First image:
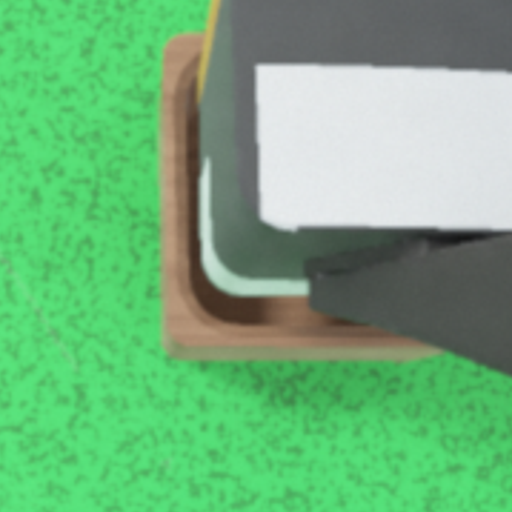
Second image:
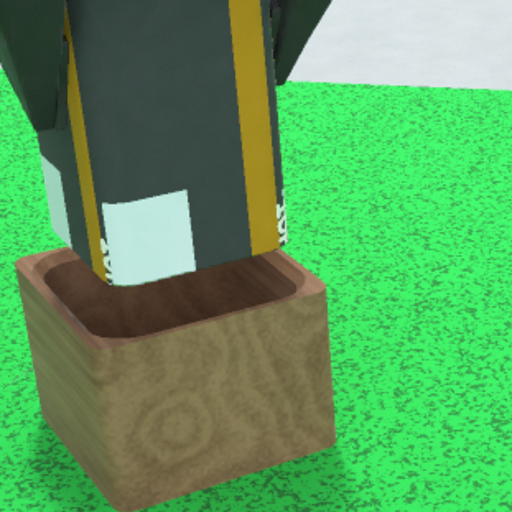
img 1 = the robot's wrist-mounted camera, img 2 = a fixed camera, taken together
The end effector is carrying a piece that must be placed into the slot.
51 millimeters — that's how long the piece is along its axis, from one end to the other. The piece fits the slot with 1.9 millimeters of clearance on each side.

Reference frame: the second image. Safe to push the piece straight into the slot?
Yes. It's lined up and straight, so slide it straight in.

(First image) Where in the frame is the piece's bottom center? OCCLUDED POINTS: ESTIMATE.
[330, 166]

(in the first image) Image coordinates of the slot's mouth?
[325, 186]

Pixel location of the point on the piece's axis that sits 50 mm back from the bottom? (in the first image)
[417, 48]

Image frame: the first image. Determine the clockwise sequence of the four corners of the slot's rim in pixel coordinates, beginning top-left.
[184, 53], [449, 59], [462, 326], [189, 324]

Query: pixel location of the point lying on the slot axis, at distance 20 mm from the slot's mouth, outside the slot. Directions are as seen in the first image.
[351, 153]

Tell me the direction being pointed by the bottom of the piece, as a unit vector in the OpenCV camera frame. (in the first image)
[0.10, 0.00, 1.00]

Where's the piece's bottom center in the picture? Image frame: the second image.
[169, 235]

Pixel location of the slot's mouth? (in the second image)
[168, 273]

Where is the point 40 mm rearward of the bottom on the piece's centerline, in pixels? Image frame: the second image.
[142, 12]

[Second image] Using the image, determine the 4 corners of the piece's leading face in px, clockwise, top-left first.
[48, 224], [217, 186], [294, 245], [114, 290]

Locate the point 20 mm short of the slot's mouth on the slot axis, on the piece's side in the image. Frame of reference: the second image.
[155, 169]

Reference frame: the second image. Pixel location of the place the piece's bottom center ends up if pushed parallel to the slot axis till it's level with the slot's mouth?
[174, 271]

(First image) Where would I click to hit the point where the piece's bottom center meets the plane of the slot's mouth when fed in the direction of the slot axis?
[321, 177]
